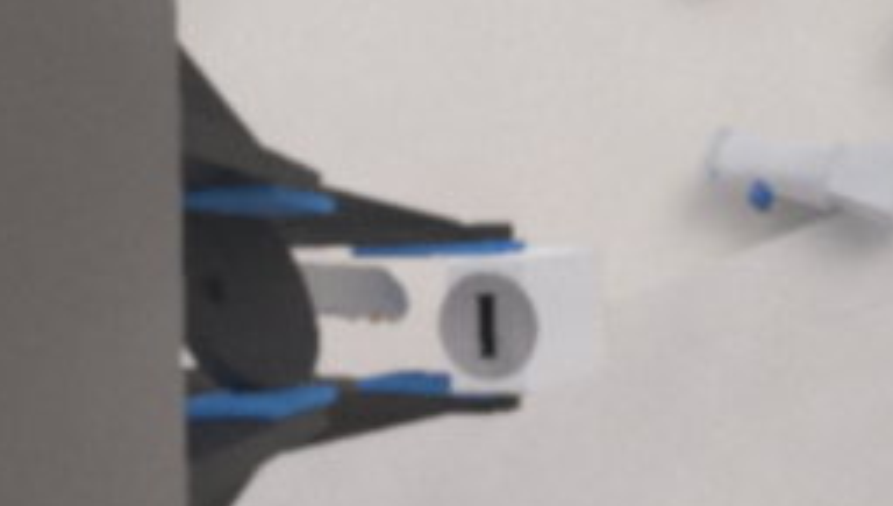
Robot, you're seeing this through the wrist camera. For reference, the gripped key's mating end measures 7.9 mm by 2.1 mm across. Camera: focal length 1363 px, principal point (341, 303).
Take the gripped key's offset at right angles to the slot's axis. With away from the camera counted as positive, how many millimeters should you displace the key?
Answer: -9.7 mm
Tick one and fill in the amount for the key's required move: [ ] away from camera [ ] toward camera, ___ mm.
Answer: Toward camera, 9.7 mm
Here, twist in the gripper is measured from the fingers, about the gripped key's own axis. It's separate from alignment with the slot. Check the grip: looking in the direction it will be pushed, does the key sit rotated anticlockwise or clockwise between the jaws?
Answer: It sits rotated anticlockwise between the jaws.
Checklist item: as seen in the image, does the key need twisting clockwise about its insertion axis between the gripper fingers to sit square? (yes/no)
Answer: Yes
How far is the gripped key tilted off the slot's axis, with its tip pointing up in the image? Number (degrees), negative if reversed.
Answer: -5
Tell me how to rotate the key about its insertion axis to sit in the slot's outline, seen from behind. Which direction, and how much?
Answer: Clockwise, 23 degrees
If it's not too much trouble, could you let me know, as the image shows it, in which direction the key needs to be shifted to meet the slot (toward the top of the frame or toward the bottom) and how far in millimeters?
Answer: Toward the bottom of the frame, 5.6 mm
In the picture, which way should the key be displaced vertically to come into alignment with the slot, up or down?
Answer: Down
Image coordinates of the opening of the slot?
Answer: (487, 326)
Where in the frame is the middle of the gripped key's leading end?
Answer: (401, 298)
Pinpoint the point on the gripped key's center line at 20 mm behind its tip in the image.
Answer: (314, 297)
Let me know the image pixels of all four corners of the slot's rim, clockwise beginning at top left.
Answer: (476, 293), (494, 293), (497, 359), (479, 359)
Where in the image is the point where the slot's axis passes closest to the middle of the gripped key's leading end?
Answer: (476, 328)
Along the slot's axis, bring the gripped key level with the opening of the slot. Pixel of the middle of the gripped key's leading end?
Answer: (412, 296)
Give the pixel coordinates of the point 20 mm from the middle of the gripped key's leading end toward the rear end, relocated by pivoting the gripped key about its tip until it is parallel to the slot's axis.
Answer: (316, 313)
